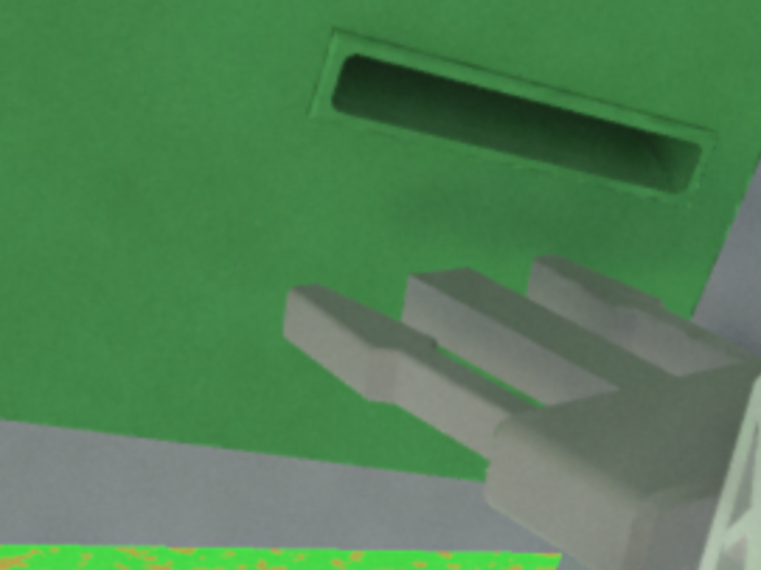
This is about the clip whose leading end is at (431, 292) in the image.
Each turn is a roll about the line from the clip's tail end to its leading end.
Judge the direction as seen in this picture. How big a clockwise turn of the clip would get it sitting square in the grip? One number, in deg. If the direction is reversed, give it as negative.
8

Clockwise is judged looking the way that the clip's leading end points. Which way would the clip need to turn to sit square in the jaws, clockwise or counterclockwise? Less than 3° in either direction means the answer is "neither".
Clockwise
